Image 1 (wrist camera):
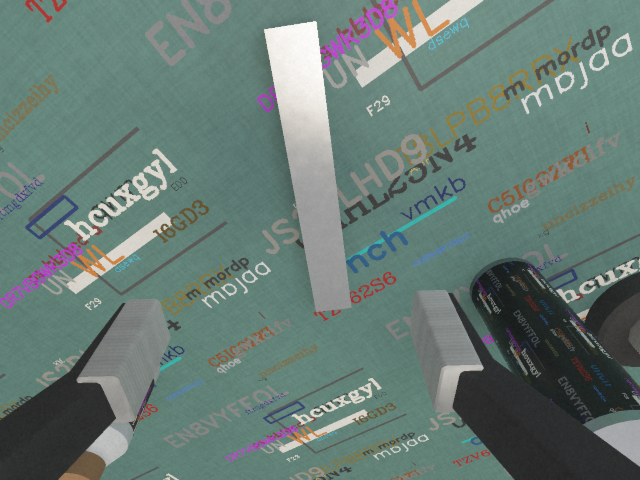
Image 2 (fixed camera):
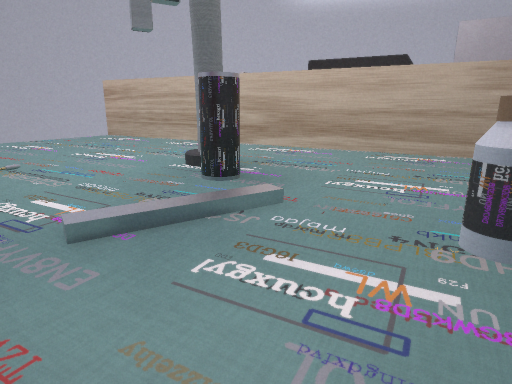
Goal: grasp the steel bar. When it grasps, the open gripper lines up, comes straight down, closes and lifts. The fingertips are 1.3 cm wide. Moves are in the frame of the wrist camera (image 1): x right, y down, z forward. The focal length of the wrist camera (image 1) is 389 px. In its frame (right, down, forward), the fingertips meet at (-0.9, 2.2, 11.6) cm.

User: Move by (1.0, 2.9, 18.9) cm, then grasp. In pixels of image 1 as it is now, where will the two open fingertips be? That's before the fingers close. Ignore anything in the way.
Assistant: (274, 307) and (367, 304)

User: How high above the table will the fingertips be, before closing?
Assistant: 0.5 cm

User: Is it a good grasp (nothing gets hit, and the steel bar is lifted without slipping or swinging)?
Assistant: No.

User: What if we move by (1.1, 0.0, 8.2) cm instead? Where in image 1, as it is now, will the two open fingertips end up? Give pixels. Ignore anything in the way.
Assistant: (250, 286) and (394, 282)

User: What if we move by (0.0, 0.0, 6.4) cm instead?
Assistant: (220, 291) and (378, 286)
